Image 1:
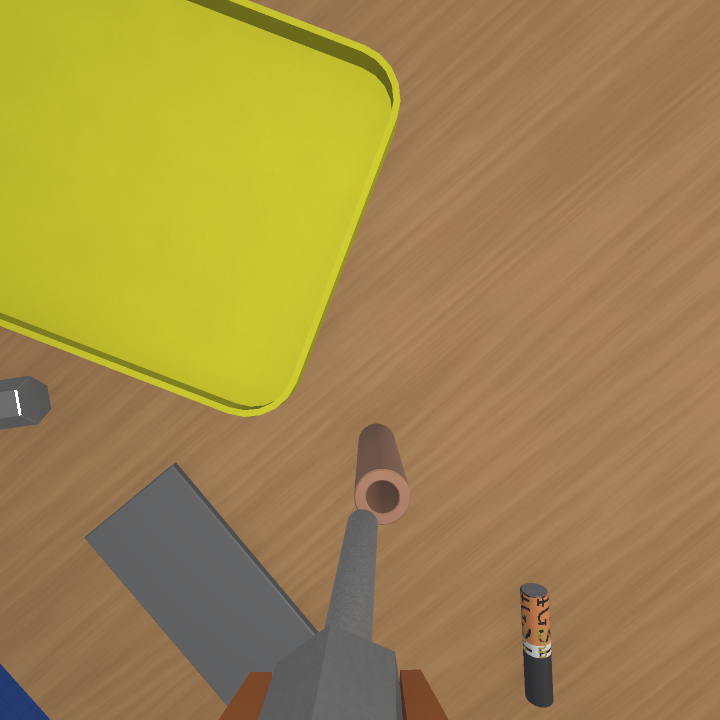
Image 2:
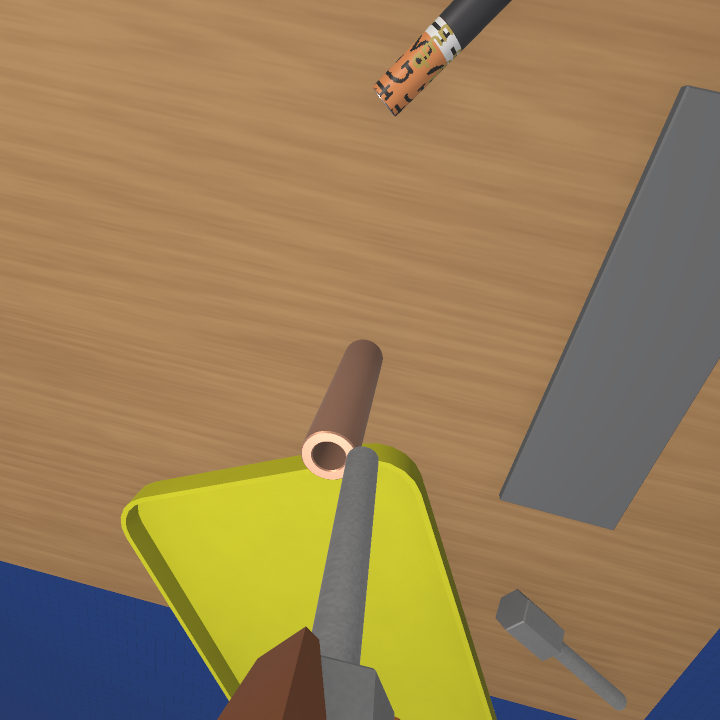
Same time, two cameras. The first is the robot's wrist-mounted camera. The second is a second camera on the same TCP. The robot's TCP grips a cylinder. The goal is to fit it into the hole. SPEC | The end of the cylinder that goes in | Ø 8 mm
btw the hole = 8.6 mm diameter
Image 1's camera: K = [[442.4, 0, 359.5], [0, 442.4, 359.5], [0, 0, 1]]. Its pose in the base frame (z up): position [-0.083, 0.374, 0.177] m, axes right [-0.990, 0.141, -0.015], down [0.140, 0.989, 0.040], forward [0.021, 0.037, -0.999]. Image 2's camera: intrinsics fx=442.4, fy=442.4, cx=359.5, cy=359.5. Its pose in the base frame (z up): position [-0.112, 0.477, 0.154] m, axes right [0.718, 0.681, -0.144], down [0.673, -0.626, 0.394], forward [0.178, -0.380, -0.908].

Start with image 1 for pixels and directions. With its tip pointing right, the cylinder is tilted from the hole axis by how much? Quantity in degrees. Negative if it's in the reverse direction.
3
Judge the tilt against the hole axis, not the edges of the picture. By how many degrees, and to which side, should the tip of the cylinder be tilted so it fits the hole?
3° to the left
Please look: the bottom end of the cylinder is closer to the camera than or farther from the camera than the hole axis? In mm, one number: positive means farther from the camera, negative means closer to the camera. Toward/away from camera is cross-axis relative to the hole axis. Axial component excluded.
7
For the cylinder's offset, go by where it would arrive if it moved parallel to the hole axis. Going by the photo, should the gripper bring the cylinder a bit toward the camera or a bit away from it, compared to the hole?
A bit toward the camera, 7 mm.
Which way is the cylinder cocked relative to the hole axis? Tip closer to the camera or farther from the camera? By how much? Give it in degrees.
1° closer
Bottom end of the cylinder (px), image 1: (362, 524)
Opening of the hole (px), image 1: (382, 497)
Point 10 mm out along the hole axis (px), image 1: (383, 512)
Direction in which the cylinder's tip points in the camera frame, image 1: [0.06, -0.06, 1.00]
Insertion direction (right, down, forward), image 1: [0.02, -0.04, 1.00]
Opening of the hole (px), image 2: (328, 456)
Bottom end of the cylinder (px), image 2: (362, 459)
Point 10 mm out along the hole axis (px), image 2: (319, 482)
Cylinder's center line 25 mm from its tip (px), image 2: (351, 538)
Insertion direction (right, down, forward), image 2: [0.14, -0.39, 0.91]
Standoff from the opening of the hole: 0 mm
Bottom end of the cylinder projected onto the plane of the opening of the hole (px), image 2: (362, 458)
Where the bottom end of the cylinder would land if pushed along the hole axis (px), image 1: (362, 523)
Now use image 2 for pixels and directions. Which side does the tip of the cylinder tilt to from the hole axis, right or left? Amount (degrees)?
3° left
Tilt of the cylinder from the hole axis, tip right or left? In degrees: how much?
3° left
